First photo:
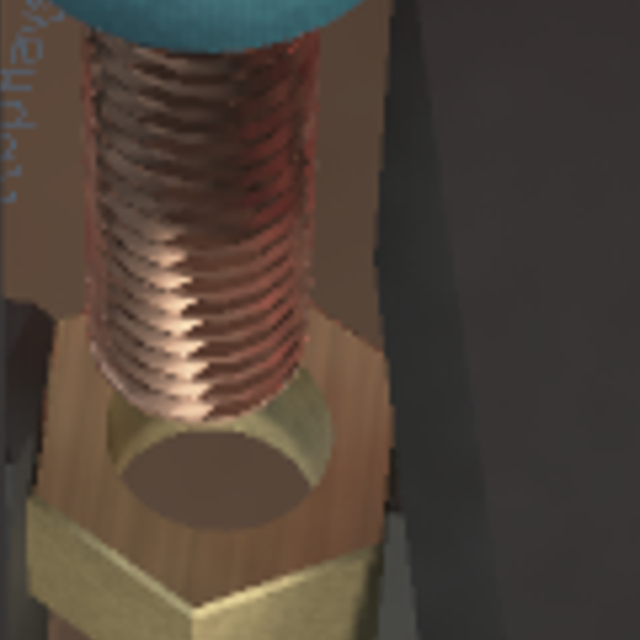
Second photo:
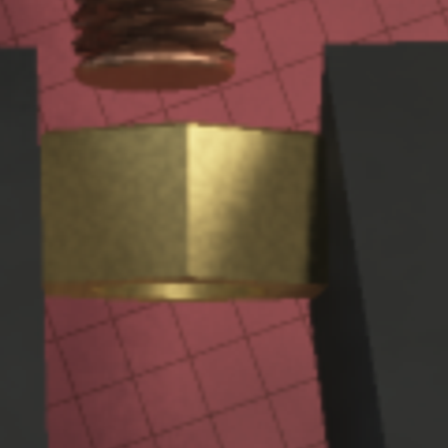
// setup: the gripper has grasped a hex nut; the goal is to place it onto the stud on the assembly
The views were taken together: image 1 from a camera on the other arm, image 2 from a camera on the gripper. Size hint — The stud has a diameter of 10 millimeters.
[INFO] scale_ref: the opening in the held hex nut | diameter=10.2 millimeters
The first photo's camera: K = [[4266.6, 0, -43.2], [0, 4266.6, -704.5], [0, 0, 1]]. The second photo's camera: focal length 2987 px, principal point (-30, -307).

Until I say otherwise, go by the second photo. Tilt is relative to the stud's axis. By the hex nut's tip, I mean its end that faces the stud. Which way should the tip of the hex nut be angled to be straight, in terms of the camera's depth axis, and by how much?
Away from the camera, 2°

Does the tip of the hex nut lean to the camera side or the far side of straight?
It leans to the camera side, by 2°.

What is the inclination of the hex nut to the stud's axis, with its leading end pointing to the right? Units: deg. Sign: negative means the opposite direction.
+1

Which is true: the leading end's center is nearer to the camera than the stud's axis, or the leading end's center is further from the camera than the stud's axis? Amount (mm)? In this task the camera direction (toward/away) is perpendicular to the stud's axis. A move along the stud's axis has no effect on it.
Nearer, 2.0 mm

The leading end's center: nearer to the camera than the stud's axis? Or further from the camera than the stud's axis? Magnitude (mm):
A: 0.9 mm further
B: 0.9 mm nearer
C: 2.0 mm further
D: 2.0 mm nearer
D

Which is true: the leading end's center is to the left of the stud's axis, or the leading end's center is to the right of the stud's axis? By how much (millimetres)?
Right, 1.3 mm
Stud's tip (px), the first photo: (197, 335)
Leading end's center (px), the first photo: (218, 429)
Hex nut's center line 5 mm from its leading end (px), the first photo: (216, 486)
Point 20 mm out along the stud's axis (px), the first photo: (195, 574)
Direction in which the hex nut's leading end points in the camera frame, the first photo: [-0.02, -0.71, -0.70]
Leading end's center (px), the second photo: (179, 141)
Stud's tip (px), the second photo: (154, 78)
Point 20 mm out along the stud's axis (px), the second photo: (164, 426)
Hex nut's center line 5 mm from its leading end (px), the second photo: (180, 228)
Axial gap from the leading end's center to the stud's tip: 4.1 mm
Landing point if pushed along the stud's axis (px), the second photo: (177, 71)
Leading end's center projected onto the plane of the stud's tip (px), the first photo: (219, 377)
